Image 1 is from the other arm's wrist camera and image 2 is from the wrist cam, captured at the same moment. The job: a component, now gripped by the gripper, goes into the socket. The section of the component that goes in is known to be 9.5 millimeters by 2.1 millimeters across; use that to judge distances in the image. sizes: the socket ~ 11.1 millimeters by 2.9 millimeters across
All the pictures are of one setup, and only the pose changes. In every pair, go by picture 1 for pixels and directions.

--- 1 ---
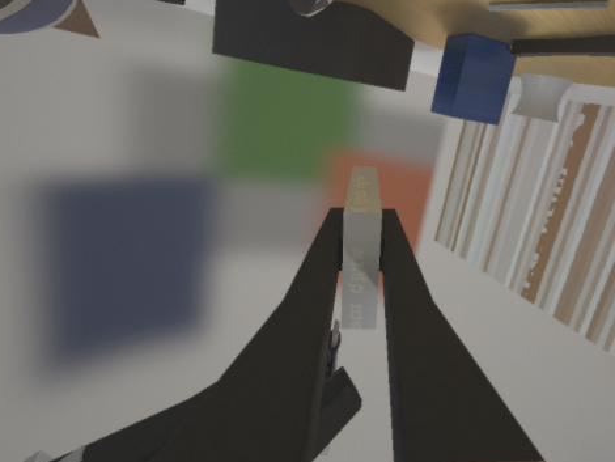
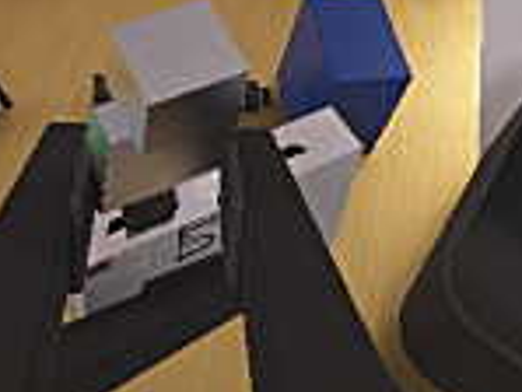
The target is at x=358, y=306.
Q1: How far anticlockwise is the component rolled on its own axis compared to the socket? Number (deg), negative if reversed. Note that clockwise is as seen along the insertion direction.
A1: -0.9
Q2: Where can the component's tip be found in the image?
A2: x=336, y=327
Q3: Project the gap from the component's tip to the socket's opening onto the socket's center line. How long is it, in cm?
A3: 0.94 cm

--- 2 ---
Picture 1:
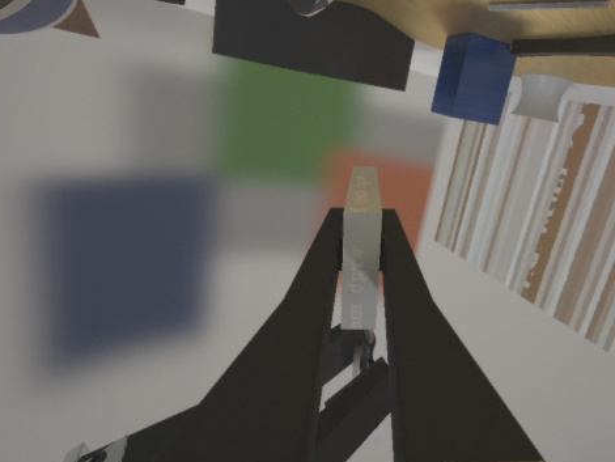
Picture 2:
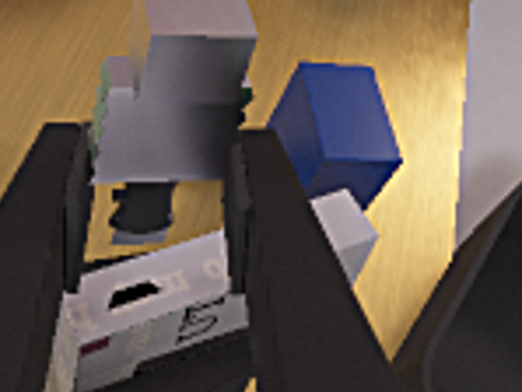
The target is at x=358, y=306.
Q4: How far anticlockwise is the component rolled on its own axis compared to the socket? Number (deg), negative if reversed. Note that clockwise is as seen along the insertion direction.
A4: -15.4
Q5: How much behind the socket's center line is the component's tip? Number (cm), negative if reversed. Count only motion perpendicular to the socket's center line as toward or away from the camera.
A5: 0.14
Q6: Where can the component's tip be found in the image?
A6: x=369, y=324
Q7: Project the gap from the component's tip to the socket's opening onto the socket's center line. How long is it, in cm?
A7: 0.93 cm

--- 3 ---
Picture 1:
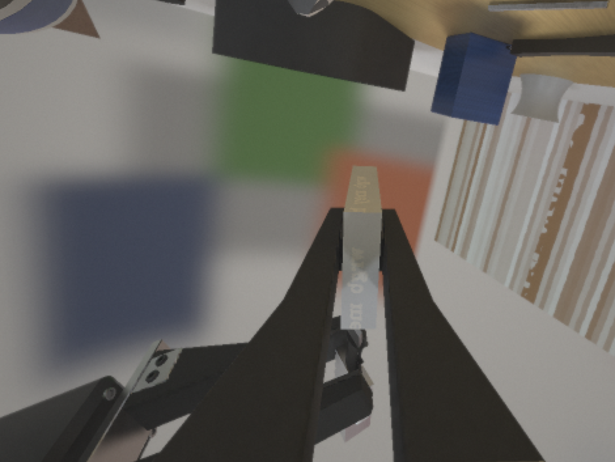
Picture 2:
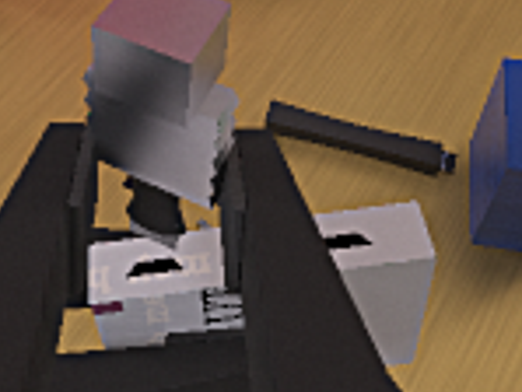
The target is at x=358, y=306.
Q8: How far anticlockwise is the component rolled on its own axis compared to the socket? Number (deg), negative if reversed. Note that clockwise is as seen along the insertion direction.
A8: -31.0
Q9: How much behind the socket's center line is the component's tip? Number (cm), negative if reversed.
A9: 0.14
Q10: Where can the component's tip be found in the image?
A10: x=355, y=328
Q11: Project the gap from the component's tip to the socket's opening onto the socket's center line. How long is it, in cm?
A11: 1.10 cm

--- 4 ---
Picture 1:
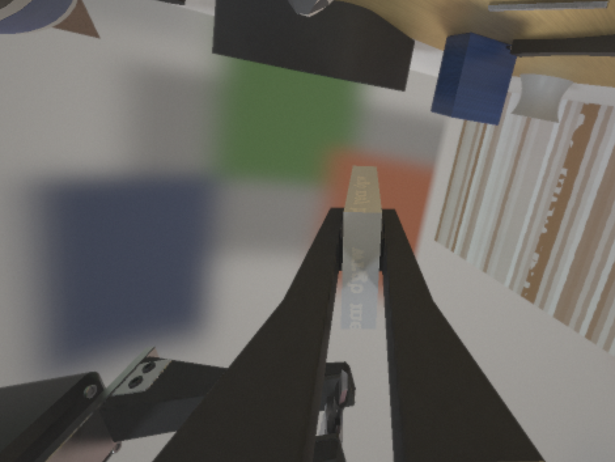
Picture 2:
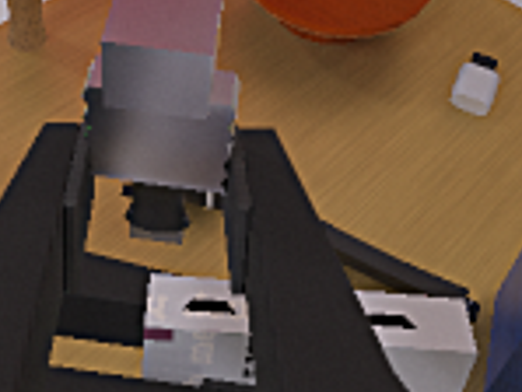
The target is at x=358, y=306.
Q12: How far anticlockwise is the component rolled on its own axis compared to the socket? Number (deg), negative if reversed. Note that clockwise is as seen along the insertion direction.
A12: -3.8
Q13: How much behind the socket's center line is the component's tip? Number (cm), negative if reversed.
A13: -1.08
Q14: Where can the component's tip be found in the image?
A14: x=344, y=380
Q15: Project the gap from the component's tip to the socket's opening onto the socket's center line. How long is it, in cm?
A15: 2.32 cm

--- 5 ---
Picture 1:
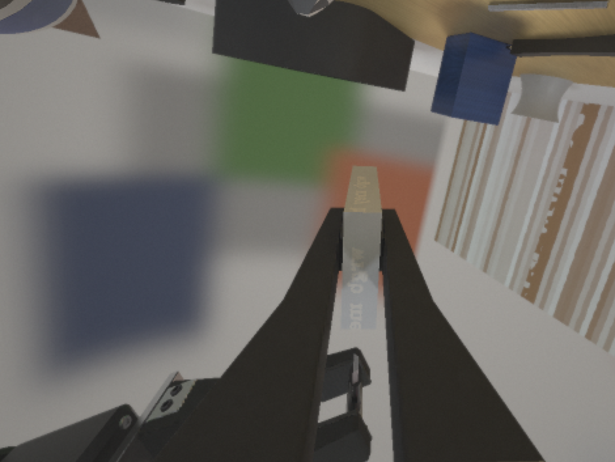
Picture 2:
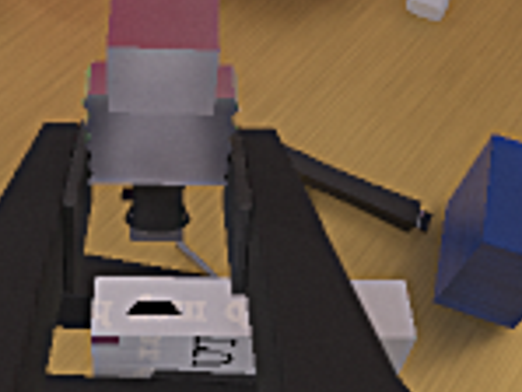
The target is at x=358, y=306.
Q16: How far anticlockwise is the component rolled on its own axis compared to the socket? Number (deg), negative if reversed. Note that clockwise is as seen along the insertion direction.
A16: 0.0
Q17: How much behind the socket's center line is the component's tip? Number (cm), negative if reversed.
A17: 0.00
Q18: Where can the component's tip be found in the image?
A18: x=356, y=362
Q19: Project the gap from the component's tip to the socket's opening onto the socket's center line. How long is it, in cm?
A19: 2.63 cm

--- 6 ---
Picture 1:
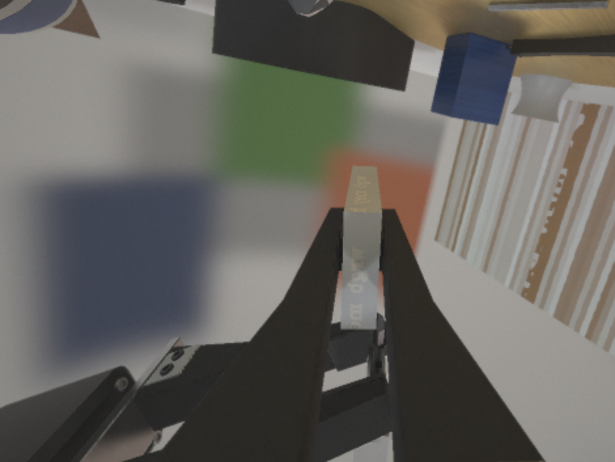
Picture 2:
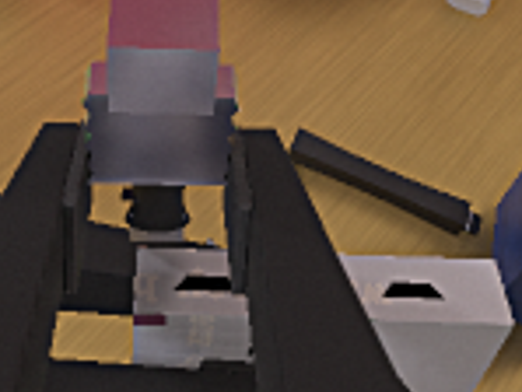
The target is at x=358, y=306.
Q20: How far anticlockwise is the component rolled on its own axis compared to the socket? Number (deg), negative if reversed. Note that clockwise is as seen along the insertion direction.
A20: 1.0
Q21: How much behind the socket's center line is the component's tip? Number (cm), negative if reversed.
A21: -0.86
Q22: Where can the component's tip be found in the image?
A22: x=381, y=323
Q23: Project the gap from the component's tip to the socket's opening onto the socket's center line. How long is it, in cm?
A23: 0.02 cm
